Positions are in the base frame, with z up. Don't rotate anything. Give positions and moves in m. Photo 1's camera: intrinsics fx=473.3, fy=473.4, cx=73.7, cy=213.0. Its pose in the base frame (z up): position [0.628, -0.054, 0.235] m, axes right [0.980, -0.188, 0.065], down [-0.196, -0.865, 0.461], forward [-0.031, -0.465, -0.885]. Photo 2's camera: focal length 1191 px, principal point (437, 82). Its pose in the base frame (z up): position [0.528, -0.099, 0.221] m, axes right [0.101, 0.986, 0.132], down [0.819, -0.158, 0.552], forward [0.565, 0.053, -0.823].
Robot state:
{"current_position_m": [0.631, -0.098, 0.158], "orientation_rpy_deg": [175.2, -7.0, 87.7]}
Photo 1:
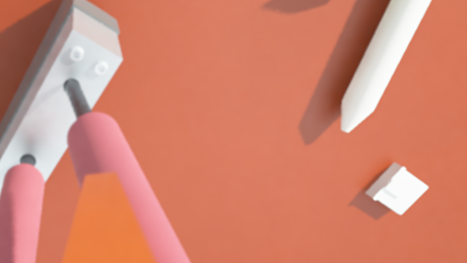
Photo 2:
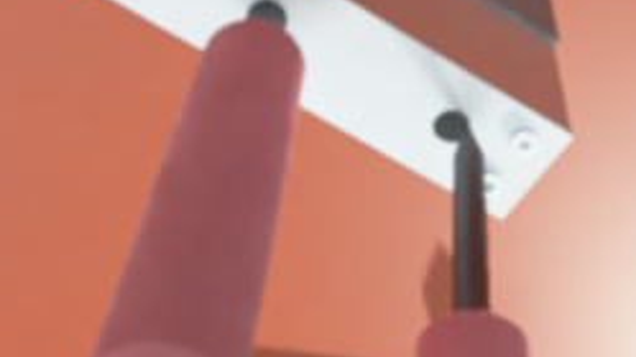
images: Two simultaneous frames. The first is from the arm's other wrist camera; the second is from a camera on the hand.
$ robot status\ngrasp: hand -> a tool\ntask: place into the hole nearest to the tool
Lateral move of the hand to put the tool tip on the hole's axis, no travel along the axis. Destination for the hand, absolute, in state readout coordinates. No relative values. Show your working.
Now at [0.631, -0.098, 0.158]
Move by [0.000, -0.002, 0.000]
x: 0.631 + 0.000 = 0.631
y: -0.098 - 0.002 = -0.100
z: 0.158 + 0.000 = 0.158
So: [0.631, -0.100, 0.158]
